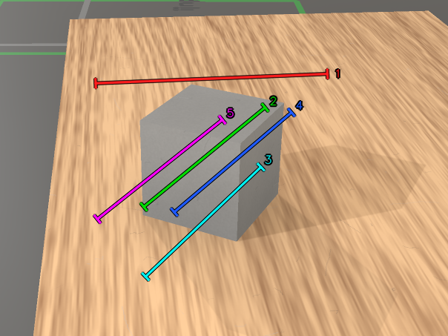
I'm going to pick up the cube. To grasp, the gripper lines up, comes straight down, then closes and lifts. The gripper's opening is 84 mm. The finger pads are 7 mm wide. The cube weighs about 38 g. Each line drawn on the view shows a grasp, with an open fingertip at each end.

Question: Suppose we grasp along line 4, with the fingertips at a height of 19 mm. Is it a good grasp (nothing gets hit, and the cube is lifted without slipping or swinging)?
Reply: Yes.
